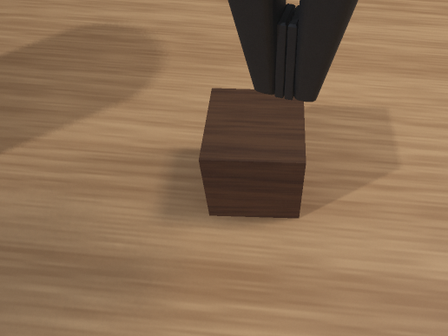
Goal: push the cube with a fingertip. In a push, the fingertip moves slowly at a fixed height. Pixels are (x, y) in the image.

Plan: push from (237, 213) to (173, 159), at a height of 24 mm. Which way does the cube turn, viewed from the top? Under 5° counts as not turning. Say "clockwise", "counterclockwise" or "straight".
clockwise
